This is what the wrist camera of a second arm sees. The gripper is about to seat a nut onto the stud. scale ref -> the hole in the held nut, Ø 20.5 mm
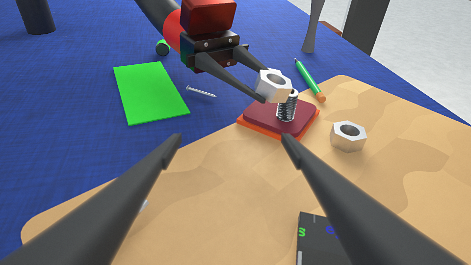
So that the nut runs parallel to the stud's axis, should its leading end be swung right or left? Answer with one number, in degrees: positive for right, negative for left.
15

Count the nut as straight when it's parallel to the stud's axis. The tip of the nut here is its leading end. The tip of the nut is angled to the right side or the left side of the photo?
It is angled to the left side.

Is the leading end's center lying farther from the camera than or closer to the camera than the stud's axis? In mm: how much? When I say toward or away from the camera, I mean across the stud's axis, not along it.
Hard to tell from this view: somewhere between 25.0 mm closer and 15.0 mm closer. A closer look or another angle would help.

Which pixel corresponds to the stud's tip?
(289, 91)

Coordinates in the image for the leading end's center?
(269, 93)

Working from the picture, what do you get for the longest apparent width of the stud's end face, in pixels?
17 px

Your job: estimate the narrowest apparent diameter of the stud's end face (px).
8 px

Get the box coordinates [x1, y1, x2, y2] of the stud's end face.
[281, 87, 298, 96]

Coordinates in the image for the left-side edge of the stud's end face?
(281, 90)

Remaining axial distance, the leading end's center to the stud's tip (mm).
6.0 mm

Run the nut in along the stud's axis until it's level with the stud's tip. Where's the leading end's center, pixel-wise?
(268, 98)

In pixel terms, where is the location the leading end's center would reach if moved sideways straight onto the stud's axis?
(290, 86)
